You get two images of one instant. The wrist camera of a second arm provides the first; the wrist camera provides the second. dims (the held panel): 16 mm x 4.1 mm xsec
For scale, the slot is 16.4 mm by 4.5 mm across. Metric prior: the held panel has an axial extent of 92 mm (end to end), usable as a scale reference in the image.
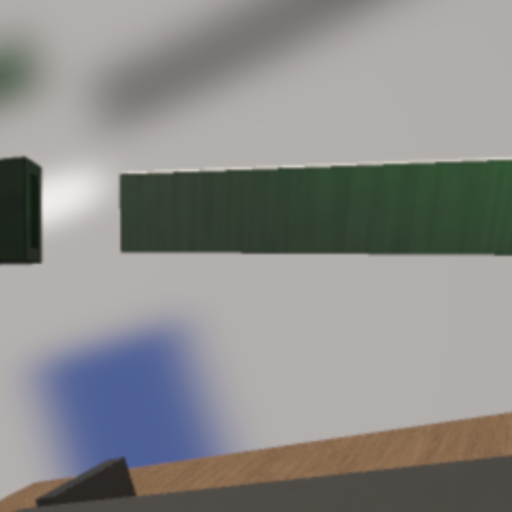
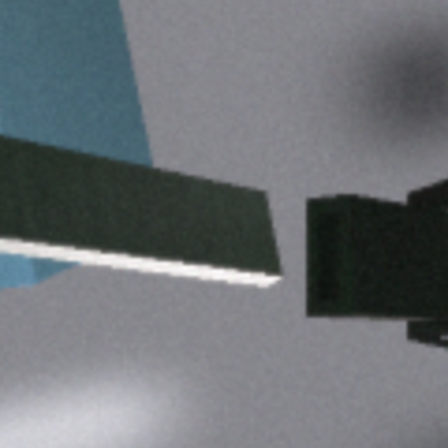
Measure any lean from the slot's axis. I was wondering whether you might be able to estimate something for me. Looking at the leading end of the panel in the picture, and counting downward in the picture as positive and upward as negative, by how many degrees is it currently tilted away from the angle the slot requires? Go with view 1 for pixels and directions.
-3°
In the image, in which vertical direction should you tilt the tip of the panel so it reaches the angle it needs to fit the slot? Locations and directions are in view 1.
Down
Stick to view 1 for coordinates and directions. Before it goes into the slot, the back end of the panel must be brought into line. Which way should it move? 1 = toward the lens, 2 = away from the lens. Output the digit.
1
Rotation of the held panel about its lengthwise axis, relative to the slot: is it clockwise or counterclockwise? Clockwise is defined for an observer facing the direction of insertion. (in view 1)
Counterclockwise
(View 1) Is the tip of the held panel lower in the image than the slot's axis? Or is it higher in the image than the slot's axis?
Lower
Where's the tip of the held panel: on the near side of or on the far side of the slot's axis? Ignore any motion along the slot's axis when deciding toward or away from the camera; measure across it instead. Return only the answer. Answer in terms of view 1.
Near side
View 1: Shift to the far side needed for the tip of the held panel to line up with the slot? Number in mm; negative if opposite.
2.2
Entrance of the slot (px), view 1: x=34, y=211
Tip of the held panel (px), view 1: x=121, y=212
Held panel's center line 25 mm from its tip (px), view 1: x=250, y=210
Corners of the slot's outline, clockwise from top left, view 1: x=30, y=172, x=37, y=176, x=38, y=249, x=30, y=247
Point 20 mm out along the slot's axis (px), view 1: x=123, y=205
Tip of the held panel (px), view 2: x=266, y=238
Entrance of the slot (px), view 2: x=327, y=256
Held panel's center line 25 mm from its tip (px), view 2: x=160, y=220
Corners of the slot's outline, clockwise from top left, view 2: x=318, y=213, x=337, y=211, x=337, y=299, x=317, y=300
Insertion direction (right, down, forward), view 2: [0.73, 0.03, 0.69]
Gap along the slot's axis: 20.0 mm
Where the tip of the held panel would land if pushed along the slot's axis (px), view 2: x=336, y=246
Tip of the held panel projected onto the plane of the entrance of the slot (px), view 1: x=31, y=217
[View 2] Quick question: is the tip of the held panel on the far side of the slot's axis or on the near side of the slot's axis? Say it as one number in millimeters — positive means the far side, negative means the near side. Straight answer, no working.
-1.7
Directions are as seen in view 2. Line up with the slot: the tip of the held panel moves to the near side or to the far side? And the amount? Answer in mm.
1.7 mm to the far side
